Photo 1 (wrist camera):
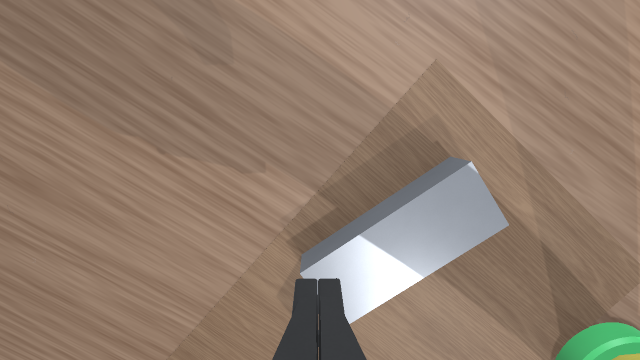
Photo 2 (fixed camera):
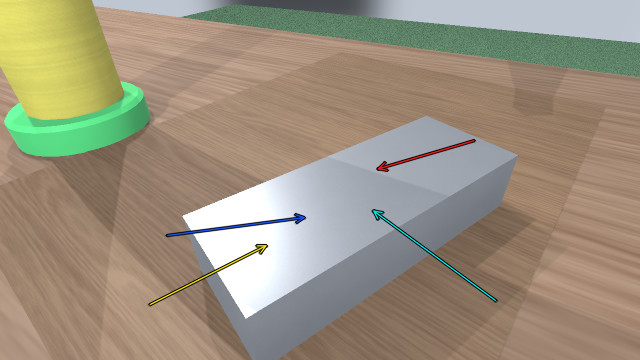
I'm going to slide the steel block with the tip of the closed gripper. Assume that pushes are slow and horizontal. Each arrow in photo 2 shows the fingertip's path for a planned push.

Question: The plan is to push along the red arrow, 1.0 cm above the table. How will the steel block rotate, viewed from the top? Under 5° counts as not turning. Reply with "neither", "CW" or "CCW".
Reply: CCW

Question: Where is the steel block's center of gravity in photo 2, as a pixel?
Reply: [365, 210]
